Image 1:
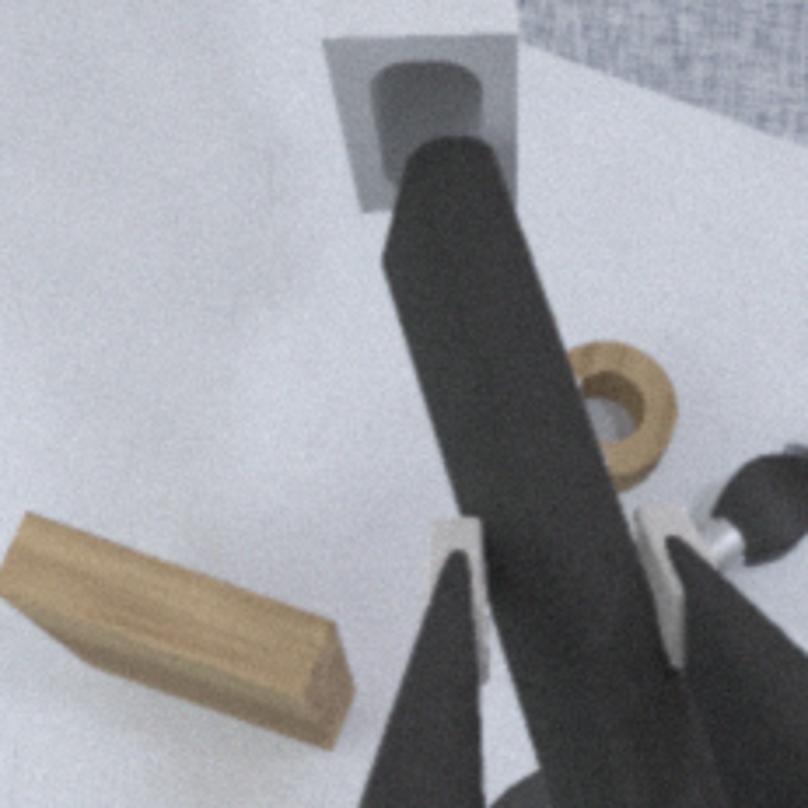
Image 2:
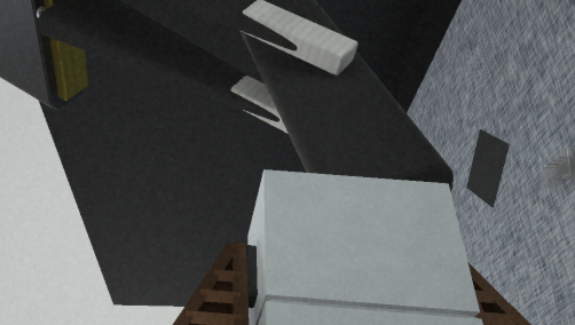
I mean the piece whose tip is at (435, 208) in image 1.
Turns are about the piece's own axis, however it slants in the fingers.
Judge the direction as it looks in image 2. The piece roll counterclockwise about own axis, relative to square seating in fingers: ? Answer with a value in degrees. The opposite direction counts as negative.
17

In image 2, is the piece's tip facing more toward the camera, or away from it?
toward

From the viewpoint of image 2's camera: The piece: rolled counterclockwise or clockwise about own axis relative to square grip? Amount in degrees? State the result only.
counterclockwise, 17 deg
